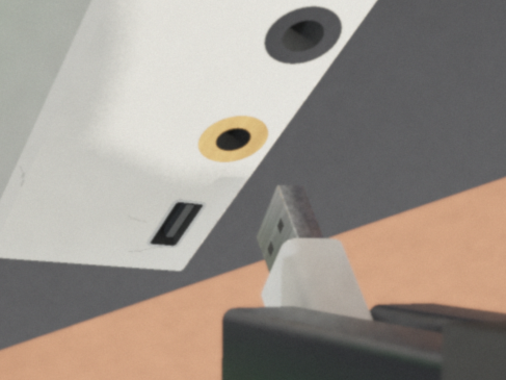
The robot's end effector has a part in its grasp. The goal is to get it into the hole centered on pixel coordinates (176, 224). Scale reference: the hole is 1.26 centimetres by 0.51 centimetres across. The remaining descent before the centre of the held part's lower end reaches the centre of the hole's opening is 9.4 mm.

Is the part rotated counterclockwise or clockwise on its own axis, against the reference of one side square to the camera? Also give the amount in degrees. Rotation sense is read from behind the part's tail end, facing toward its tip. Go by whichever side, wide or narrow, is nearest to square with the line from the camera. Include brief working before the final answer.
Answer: Across its tip, its midline runs from (266, 211) to (291, 211)
Square to the camera, that would run from (265, 216) to (292, 206)
So it's rolled about 31° clockwise
=> Clockwise, 31°

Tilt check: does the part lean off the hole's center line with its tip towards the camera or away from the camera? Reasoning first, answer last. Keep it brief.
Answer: Tip at (279, 211)
10 mm back along its center line: (296, 257)
If it were straight, that would be at (293, 263)
The difference has a component of 4.2 px towards the camera
At about 3.26 px/mm, that's 4.2 / 3.26 = 1.3 mm
Its tail end leans asin(1.3 / 10) = 7° that way, so its tip points away from the camera
=> Away

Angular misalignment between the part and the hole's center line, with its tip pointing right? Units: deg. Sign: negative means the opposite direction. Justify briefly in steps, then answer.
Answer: Tip at (279, 211)
10 mm back along its center line: (296, 257)
If it were straight, that would be at (293, 263)
The difference has a component of 3.4 px right
At about 6.45 px/mm, that's 3.4 / 6.45 = 0.5 mm
Its tail end leans asin(0.5 / 10) = 3° that way, so its tip points left
=> -3

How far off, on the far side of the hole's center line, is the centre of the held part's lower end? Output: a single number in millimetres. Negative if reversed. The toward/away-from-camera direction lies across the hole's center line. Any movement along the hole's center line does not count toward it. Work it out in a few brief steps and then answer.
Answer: Tip at (279, 211), hole at (176, 224)
Gap along the axis ≈ 9.4 mm
Pushed straight in, it lands at (265, 164)
Its miss has a component of 35.4 px towards the camera
Scale that way ≈ 3.38 px/mm
Offset = 35.4 / 3.38 = 10.5 mm
=> -10.5

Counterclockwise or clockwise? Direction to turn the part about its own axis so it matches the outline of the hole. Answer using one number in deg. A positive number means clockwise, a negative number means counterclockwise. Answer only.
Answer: 9

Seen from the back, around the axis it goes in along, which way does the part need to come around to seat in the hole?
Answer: Clockwise

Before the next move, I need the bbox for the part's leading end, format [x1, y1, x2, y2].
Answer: [255, 184, 303, 236]

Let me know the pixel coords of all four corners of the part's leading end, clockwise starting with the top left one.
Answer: (277, 184), (303, 184), (280, 236), (255, 236)

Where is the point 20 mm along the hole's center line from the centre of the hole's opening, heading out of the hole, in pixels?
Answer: (198, 324)

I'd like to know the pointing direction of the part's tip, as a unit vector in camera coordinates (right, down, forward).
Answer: [-0.25, -0.77, 0.59]
